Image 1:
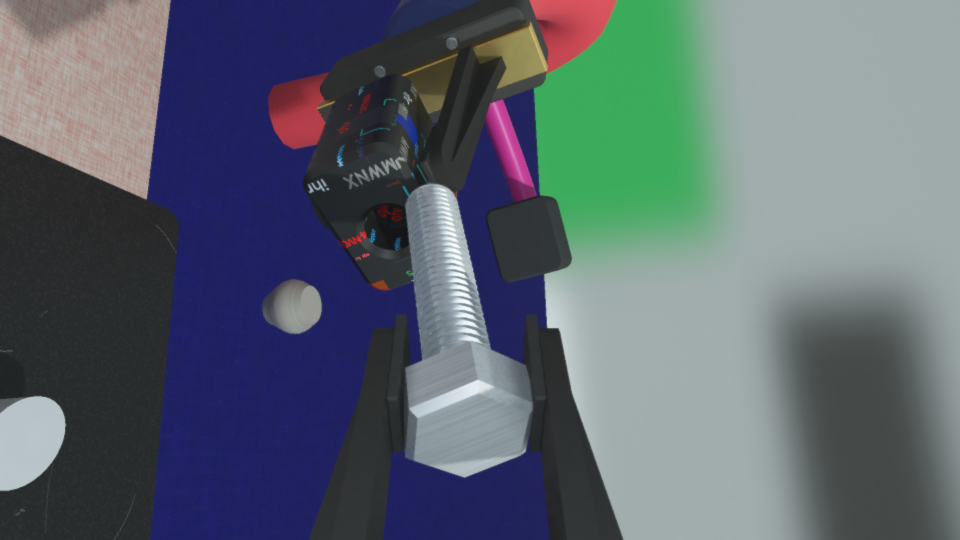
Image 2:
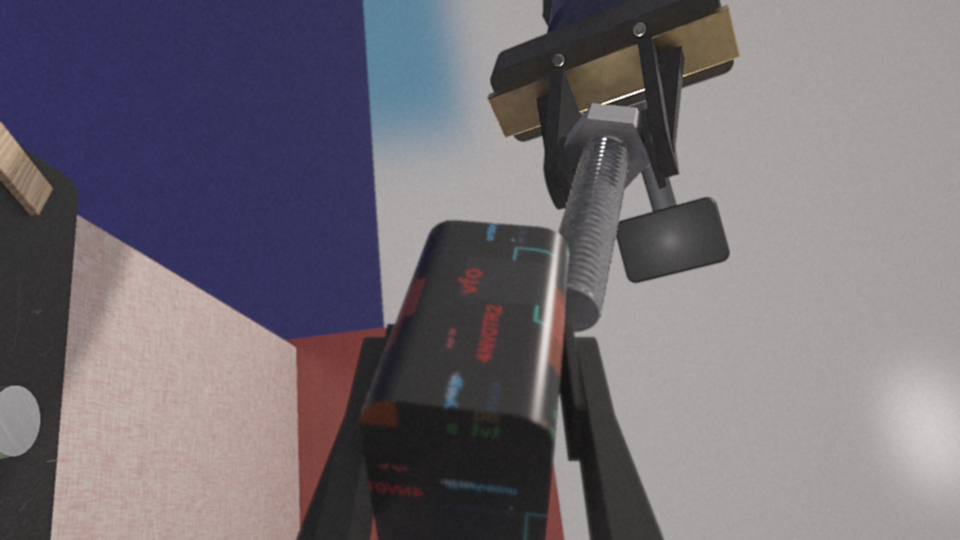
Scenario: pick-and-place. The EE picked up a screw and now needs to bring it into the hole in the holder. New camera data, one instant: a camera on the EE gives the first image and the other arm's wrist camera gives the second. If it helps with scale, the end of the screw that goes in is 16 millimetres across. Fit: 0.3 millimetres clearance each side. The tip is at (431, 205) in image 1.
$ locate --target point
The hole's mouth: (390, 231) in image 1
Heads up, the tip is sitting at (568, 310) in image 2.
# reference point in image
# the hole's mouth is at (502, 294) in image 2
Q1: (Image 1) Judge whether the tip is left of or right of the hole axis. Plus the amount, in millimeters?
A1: 11 mm right

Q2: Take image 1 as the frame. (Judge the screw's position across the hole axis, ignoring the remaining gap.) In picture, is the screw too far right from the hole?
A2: Yes

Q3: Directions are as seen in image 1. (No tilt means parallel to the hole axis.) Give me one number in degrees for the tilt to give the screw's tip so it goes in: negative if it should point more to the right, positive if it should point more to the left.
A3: -7.5°

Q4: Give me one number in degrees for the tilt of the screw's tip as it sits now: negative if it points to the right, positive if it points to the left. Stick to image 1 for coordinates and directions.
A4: +7.5°

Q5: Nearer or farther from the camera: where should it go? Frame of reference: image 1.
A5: farther
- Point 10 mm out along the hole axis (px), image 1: (387, 250)
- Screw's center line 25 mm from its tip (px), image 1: (439, 253)
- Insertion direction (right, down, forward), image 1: [-0.02, -0.59, 0.80]
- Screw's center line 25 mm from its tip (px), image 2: (583, 248)
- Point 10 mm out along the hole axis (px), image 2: (507, 270)
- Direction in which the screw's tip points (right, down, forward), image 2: [-0.26, 0.62, -0.74]
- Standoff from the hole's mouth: 1 mm
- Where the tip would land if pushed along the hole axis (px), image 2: (568, 313)
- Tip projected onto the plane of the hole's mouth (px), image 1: (431, 203)

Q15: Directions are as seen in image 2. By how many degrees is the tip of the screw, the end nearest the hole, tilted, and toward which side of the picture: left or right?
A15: 6.4° to the left

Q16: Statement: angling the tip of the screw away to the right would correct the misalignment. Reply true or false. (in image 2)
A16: true

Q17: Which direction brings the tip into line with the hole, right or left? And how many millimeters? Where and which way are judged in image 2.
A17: 16 mm left

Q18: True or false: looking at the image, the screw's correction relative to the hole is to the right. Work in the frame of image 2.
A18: False

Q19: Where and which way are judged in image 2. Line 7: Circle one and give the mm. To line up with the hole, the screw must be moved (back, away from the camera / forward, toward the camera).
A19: Forward, toward the camera, 3 mm
